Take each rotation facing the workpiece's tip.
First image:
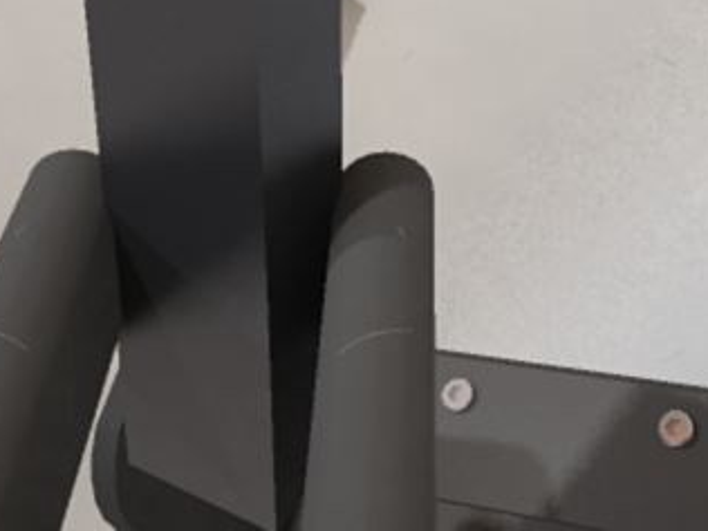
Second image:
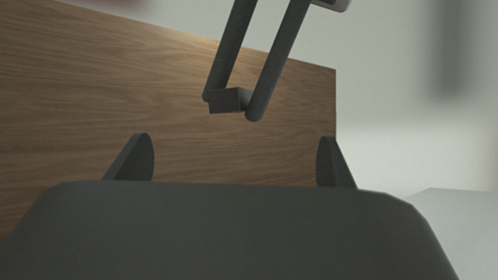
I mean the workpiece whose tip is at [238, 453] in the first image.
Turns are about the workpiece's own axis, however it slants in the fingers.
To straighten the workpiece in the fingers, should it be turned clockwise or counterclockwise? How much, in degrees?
28° clockwise
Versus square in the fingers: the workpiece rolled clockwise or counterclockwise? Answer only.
counterclockwise
